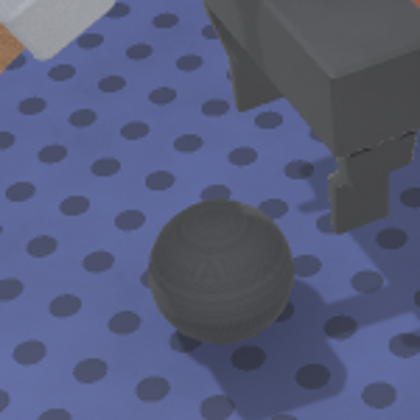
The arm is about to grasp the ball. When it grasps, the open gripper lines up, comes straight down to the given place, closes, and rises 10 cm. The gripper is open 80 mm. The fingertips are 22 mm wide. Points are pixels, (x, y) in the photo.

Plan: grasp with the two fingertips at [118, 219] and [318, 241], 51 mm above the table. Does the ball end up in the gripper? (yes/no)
no
